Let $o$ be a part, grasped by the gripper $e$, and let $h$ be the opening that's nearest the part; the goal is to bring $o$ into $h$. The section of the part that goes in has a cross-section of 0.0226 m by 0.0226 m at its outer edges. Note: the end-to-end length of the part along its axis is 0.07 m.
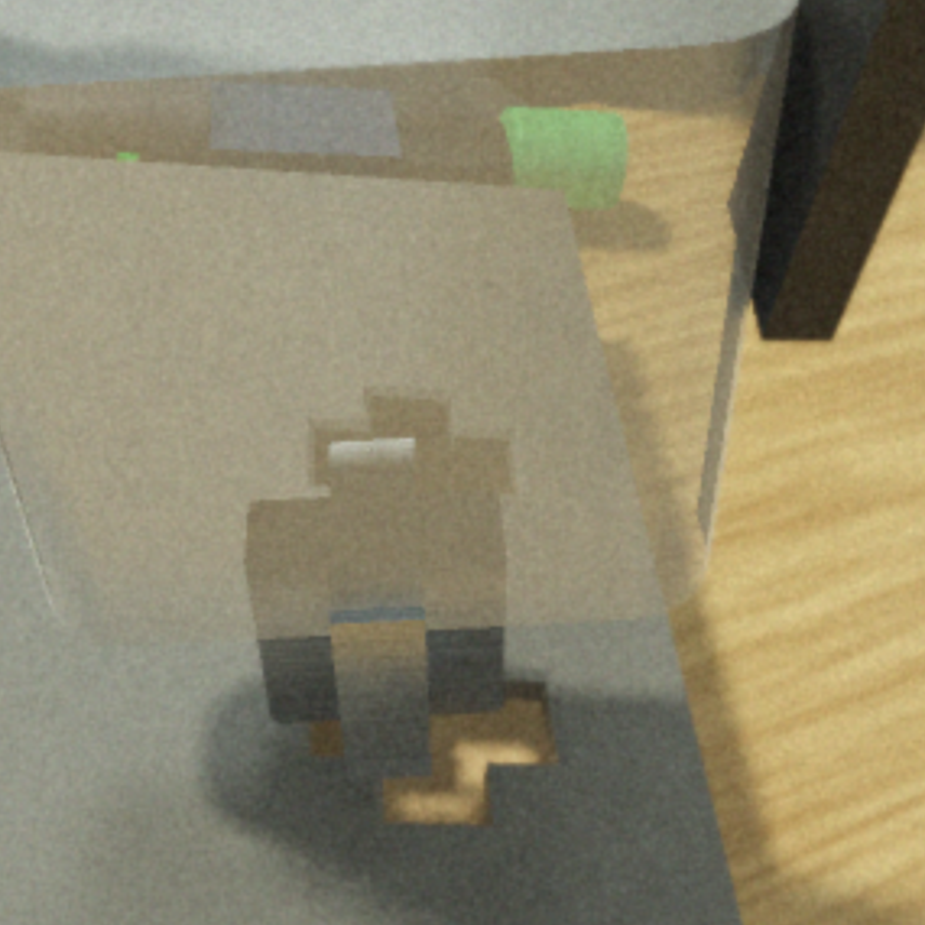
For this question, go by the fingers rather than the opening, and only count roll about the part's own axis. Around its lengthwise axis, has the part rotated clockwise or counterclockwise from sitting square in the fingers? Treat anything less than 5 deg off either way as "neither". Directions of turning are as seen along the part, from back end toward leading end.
neither
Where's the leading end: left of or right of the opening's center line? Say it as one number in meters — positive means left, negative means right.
0.005
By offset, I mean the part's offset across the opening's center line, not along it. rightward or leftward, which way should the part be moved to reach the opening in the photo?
rightward
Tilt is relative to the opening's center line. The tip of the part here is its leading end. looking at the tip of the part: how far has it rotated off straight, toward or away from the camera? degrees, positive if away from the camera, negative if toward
+2°
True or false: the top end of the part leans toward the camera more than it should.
True
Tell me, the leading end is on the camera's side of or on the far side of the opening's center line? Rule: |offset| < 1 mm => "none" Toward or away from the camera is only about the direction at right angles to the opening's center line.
camera's side
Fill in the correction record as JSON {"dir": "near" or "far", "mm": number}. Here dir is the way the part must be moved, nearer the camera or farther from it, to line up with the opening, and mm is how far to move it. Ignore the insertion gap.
{"dir": "far", "mm": 4}
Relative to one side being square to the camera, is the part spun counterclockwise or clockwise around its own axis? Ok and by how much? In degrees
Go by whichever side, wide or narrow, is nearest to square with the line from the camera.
2 deg clockwise
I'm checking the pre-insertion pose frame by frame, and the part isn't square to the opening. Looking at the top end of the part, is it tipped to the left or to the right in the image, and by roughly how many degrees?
To the left, about 8°
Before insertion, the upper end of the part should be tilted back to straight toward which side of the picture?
Right
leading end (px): [386, 687]
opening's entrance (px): [433, 711]
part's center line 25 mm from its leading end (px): [372, 506]
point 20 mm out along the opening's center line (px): [458, 580]
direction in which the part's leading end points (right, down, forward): [0.05, 0.74, 0.67]
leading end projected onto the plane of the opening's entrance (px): [380, 729]
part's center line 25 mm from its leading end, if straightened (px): [414, 505]
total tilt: 8 deg
